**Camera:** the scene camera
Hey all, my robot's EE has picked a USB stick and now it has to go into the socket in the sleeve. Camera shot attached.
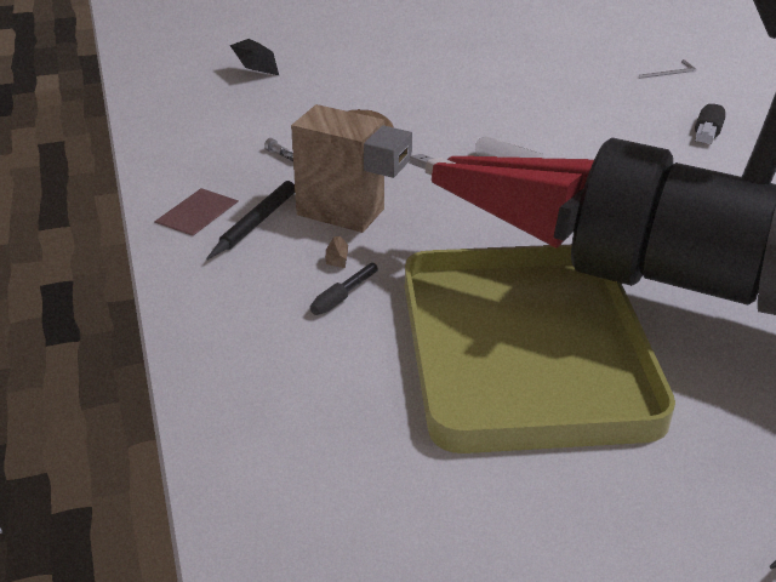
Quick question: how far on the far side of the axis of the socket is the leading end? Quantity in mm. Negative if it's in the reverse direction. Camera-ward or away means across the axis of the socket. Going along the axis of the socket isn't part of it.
-14
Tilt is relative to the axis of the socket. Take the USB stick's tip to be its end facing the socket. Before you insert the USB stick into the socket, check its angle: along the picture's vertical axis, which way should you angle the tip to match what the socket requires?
Down
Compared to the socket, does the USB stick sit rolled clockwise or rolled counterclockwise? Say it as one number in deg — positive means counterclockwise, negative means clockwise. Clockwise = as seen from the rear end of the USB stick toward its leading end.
-17
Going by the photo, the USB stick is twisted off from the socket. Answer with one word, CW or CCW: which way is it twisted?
CW
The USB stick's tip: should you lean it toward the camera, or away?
toward
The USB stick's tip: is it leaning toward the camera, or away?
away
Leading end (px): (415, 158)
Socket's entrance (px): (403, 154)
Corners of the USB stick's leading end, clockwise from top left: (410, 155), (421, 153), (420, 160), (408, 163)
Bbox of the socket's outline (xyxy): [398, 146, 407, 163]
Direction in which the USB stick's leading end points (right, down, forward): [-0.79, -0.38, 0.48]
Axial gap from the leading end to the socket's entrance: 13 mm
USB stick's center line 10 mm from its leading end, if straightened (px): (431, 162)
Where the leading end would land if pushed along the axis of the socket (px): (394, 153)
